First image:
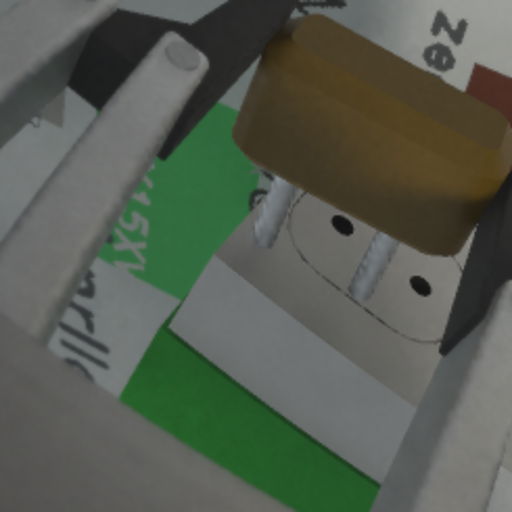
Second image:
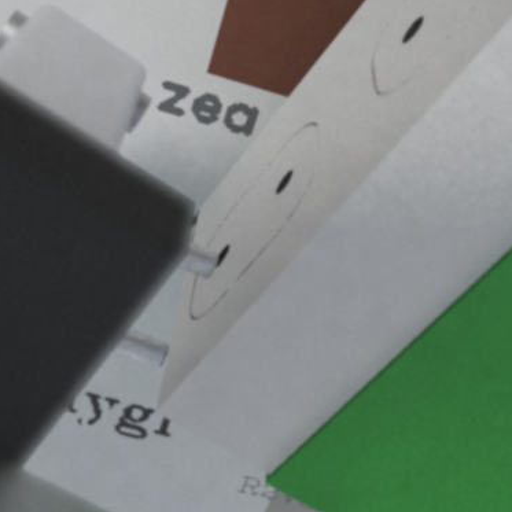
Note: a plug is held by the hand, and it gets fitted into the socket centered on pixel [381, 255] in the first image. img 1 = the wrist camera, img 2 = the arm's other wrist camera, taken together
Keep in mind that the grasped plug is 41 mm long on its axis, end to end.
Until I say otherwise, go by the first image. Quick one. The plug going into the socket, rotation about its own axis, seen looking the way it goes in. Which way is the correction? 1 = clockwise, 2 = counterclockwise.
1
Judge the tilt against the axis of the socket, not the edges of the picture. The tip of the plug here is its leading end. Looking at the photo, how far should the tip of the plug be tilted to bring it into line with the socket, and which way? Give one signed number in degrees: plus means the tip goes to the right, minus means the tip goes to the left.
-9°
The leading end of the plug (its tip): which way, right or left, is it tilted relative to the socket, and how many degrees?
Right, 9°
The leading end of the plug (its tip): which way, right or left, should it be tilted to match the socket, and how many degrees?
Left, 9°
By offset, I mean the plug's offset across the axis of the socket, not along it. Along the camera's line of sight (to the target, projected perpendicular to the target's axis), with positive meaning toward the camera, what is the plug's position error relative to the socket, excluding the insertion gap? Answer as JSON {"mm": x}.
{"mm": 20.4}
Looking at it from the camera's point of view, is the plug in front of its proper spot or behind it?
front
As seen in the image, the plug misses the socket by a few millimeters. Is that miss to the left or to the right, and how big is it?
To the left, 8.7 mm
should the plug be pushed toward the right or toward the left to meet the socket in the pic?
toward the right
